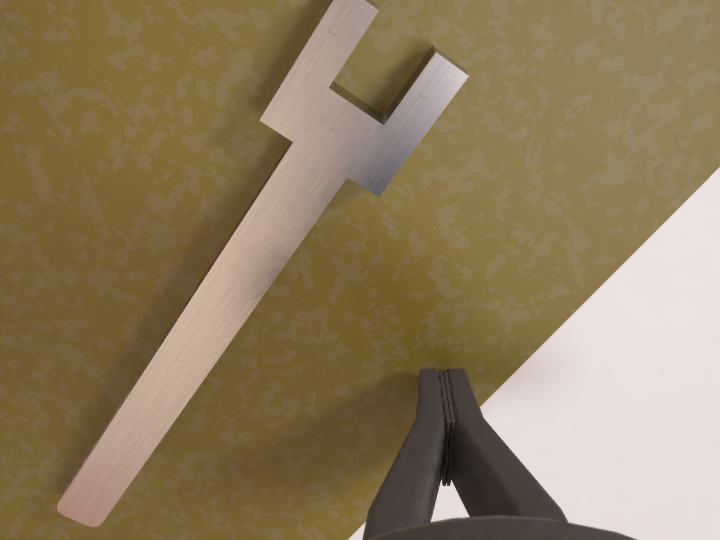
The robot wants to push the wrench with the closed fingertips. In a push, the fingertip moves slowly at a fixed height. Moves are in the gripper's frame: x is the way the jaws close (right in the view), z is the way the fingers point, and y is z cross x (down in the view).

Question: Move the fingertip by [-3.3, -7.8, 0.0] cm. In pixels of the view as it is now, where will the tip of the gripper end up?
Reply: [298, 99]

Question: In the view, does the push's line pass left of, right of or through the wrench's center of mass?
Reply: Right of it

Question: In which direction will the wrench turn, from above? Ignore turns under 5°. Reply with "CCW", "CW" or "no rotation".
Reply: CCW

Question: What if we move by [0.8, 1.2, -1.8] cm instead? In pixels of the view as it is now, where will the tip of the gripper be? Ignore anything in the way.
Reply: [479, 487]

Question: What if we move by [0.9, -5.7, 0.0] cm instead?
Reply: [496, 195]

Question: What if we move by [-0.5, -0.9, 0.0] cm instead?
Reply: [421, 373]

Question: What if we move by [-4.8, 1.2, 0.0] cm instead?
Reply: [261, 434]

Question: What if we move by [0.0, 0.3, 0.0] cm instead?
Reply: [440, 410]
